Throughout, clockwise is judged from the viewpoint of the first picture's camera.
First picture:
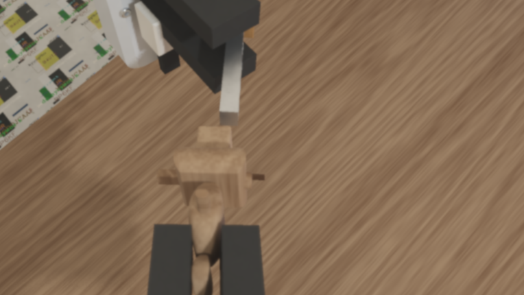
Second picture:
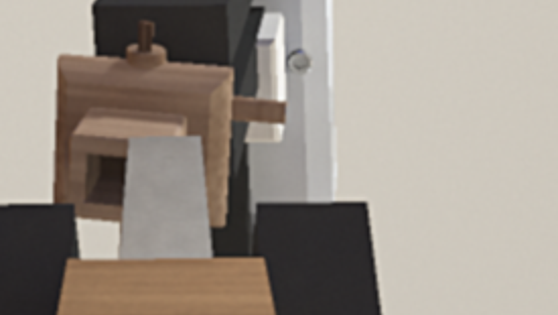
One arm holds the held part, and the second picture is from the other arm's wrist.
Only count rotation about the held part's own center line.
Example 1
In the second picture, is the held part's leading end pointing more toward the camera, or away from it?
toward
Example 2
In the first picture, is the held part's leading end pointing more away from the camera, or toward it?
away
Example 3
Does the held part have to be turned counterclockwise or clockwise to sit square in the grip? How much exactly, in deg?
5 degrees clockwise
